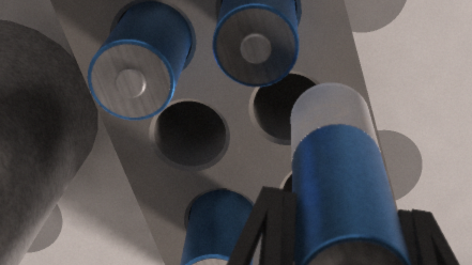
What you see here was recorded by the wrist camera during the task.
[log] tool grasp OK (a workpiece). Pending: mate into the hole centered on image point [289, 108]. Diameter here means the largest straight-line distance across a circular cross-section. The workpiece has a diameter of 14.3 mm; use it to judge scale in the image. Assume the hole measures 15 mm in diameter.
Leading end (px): [330, 118]
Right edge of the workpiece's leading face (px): [369, 114]
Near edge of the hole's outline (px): [284, 75]
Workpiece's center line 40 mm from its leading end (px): [348, 240]
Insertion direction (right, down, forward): [-0.06, -0.41, 0.91]
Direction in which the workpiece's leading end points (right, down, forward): [-0.05, -0.43, 0.90]
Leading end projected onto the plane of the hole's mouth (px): [323, 83]

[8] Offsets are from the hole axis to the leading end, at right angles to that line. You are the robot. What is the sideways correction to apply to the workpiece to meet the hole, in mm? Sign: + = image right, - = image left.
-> -8 mm

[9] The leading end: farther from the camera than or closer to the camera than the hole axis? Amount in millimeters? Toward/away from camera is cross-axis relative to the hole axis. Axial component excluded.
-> Closer, 5 mm

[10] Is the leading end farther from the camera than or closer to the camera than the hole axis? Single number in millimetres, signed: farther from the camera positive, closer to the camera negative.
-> -5
